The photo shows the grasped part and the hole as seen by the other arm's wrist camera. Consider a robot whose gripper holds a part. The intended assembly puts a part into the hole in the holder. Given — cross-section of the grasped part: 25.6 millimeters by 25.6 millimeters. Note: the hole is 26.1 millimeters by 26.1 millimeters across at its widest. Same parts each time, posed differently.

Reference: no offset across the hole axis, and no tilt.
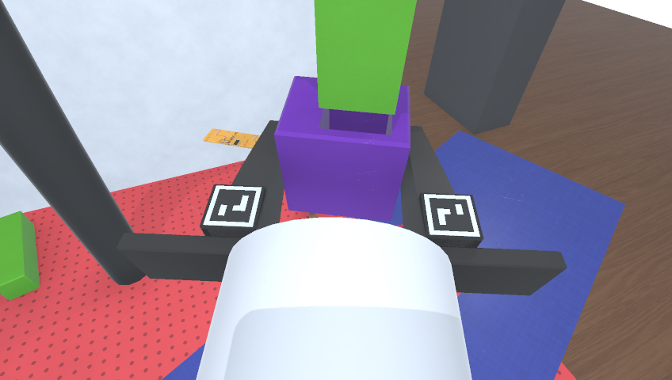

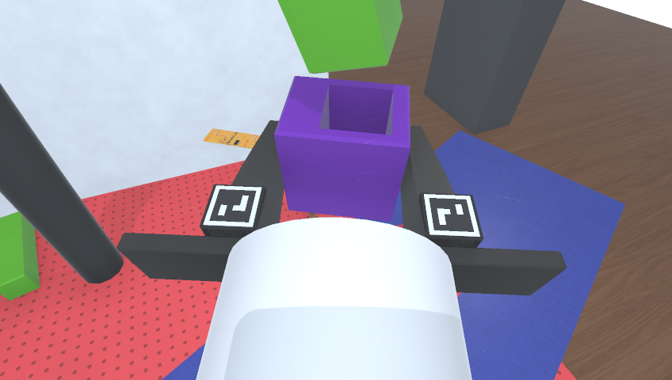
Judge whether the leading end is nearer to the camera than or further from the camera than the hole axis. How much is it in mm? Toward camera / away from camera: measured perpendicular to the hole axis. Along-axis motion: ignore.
Further, 1.1 mm

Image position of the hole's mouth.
(358,108)

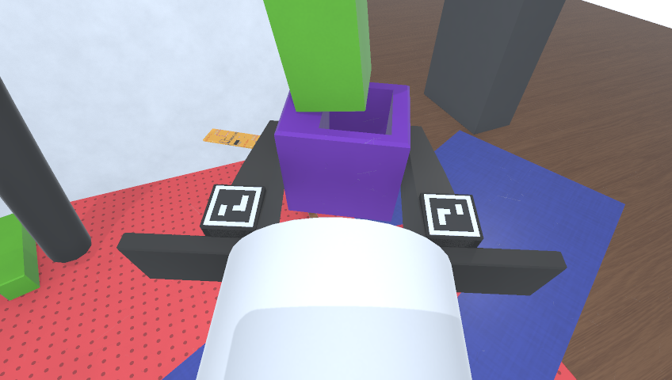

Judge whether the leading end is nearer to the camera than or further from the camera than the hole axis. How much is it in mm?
Further, 6.6 mm

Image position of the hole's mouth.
(358,108)

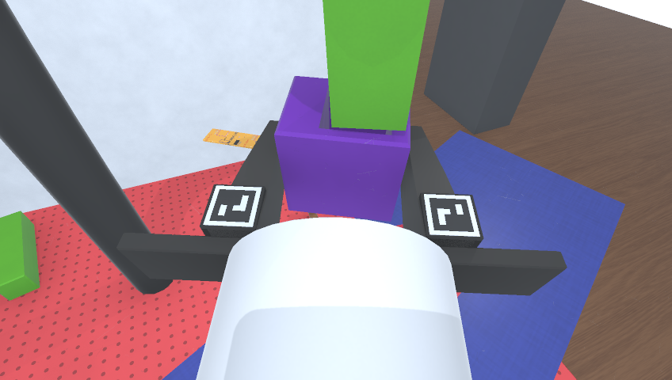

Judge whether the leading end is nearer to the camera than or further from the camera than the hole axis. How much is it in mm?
Nearer, 1.2 mm

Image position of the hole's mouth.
(358,108)

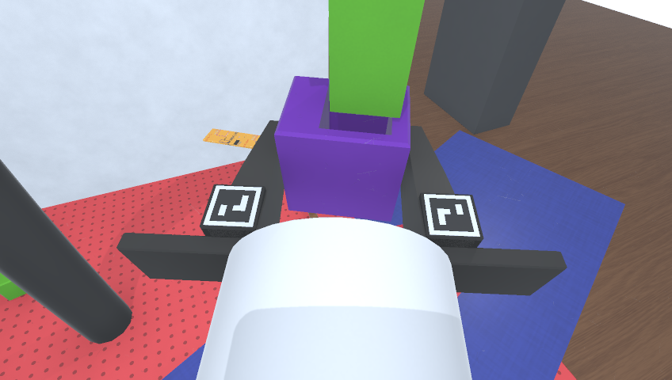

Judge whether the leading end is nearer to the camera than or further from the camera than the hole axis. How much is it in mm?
Further, 6.6 mm

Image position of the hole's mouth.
(358,108)
